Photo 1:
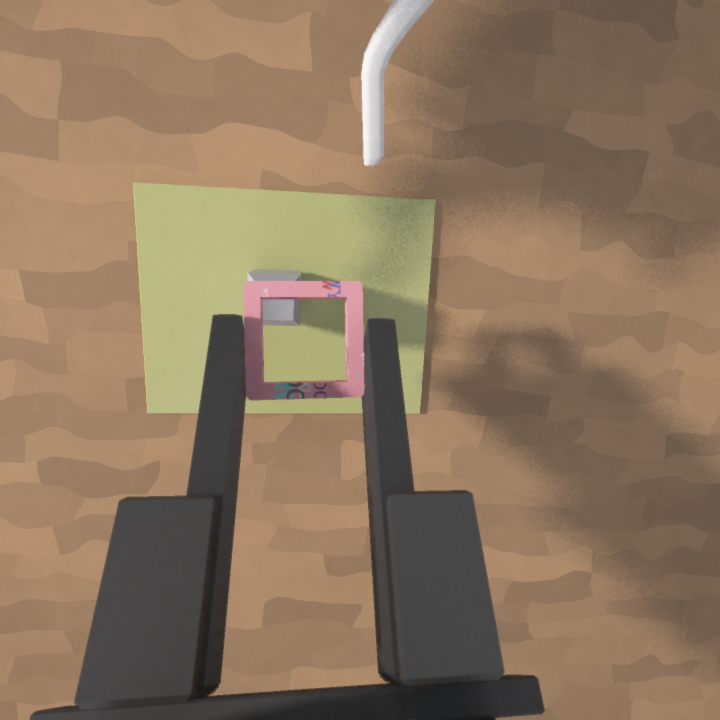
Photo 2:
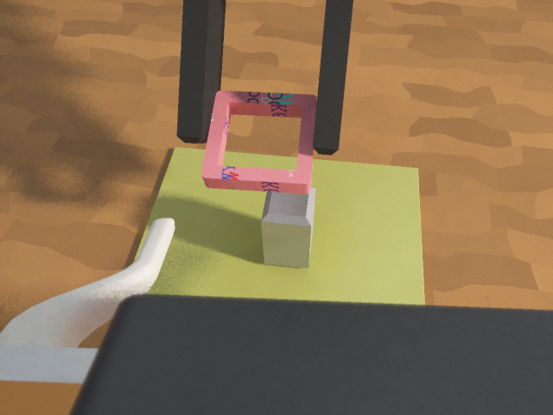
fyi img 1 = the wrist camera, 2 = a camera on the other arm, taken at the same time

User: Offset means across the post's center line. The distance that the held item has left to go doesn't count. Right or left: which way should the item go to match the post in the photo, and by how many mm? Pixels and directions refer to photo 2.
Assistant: Right, 8.0 mm

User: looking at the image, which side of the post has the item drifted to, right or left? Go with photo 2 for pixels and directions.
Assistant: left

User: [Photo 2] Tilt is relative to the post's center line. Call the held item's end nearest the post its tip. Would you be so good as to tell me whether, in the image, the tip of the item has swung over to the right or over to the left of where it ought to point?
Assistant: It has swung 2° over to the right.

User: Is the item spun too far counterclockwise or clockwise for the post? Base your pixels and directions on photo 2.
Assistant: Counterclockwise

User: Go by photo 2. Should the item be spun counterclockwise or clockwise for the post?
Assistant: Clockwise

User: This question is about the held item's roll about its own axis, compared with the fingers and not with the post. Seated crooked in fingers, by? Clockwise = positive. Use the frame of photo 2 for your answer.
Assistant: -2°

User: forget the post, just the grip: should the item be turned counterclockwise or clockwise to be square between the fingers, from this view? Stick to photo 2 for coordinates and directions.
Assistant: clockwise

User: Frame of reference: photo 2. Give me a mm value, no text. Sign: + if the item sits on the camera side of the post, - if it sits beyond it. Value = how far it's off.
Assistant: -10.9

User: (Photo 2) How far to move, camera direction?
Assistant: 10.9 mm toward the camera.

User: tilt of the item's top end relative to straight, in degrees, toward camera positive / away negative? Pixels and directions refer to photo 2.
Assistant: +11°

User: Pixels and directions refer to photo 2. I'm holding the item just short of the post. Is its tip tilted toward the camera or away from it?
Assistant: Away from the camera.

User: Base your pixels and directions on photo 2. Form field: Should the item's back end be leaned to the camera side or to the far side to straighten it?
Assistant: The back end should be leaned 11° to the far side.
